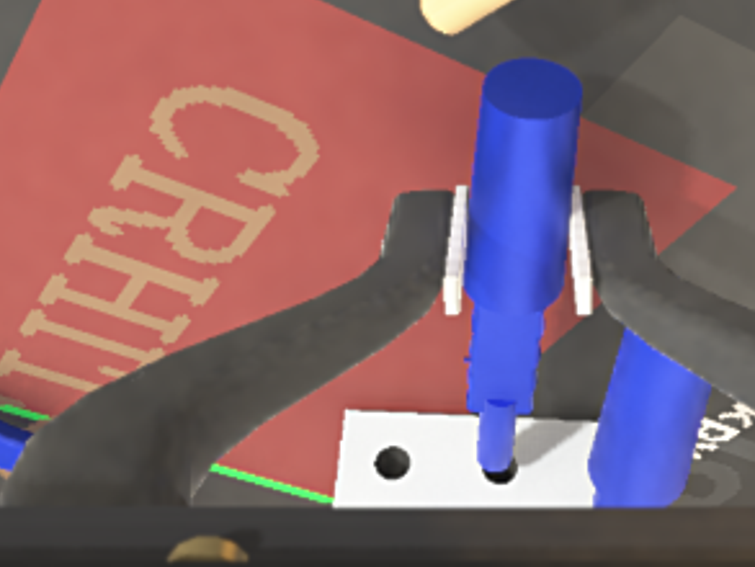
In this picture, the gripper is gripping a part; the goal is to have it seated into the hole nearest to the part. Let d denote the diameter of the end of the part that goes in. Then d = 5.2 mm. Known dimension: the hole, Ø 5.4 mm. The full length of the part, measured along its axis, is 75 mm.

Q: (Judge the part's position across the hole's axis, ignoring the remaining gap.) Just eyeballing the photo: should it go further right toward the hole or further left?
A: It should go further right.
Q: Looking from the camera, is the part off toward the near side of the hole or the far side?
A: Near side
